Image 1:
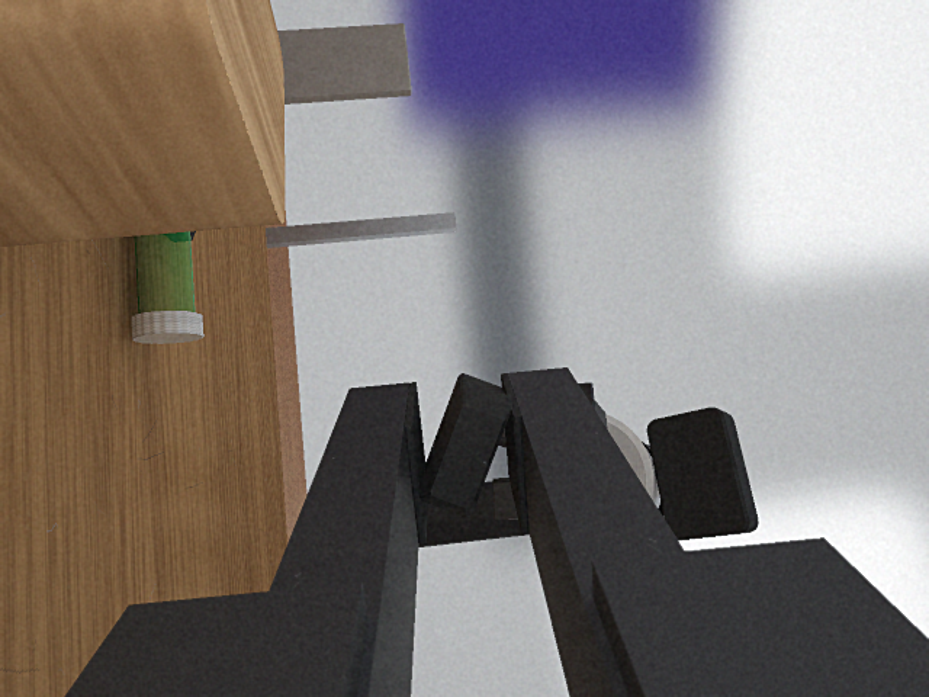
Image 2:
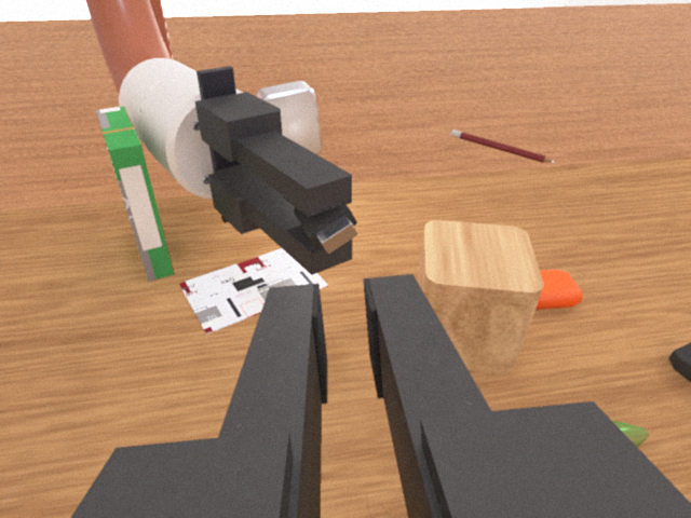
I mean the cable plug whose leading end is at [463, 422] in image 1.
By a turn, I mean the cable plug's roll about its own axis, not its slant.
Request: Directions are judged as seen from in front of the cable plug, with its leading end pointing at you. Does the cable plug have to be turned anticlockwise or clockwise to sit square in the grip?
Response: Clockwise
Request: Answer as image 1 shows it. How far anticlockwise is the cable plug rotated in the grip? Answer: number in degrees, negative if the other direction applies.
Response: -26
